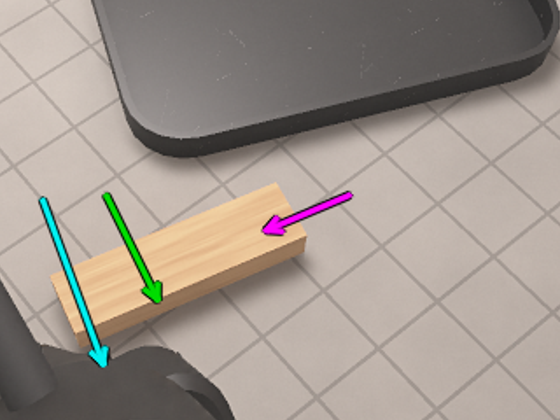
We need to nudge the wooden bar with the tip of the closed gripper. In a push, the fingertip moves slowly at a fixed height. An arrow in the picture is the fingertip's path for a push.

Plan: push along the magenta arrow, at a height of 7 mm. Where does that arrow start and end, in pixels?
From (349, 195) to (266, 230)

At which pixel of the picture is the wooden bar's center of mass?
(180, 263)

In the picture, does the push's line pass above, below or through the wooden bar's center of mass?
Through it

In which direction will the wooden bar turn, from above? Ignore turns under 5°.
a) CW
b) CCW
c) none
c
